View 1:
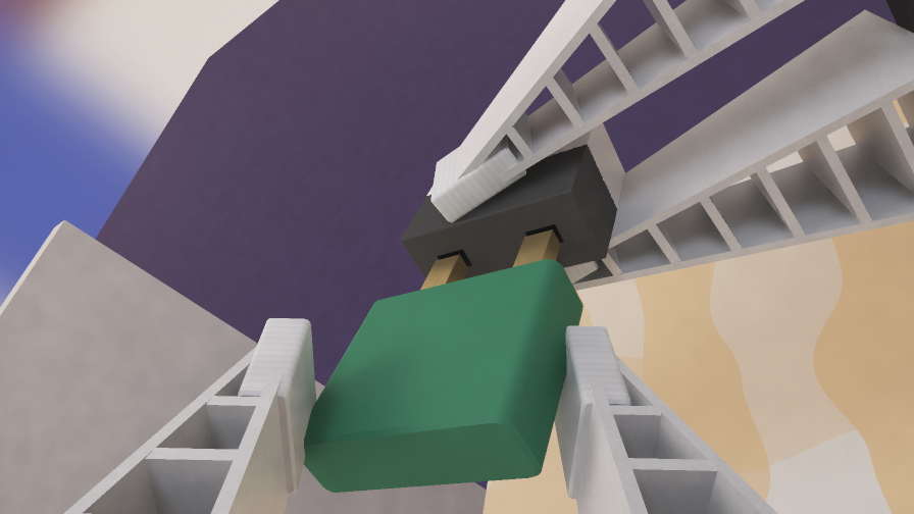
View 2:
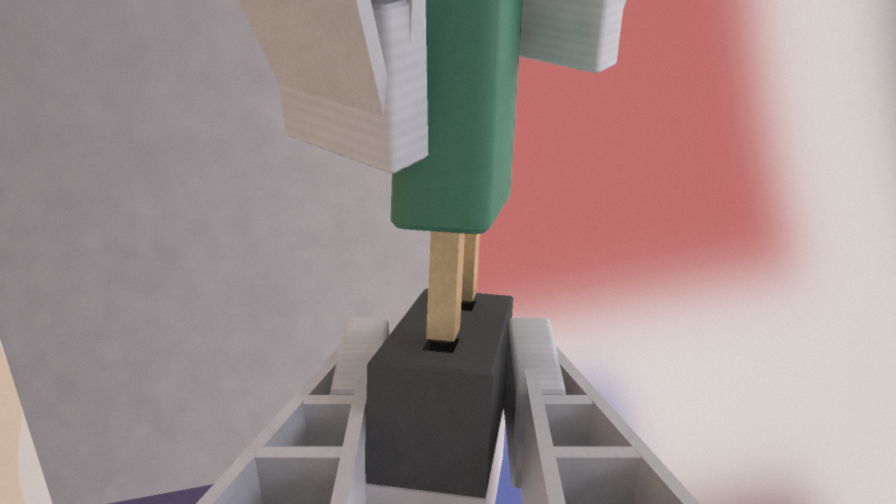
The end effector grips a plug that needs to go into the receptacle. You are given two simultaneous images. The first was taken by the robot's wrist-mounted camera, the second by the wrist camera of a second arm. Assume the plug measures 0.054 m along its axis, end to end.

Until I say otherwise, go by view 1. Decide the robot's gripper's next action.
It's lined up and straight, so slide it straight in.
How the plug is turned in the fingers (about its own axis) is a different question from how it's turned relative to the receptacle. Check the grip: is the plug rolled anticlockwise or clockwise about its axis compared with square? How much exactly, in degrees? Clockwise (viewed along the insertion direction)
32° anticlockwise
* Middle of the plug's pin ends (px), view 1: (496, 251)
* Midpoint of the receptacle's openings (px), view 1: (497, 249)
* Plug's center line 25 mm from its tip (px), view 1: (461, 332)
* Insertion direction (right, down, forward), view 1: [0.30, -0.60, 0.75]
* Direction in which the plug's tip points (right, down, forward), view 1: [0.30, -0.60, 0.74]
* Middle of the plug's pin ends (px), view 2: (454, 315)
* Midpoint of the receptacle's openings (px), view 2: (452, 322)
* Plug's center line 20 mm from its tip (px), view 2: (460, 193)
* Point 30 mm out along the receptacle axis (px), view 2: (461, 136)
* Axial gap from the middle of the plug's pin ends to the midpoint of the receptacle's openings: 0.0012 m
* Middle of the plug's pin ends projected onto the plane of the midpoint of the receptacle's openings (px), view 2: (453, 323)
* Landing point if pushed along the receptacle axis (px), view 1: (497, 248)
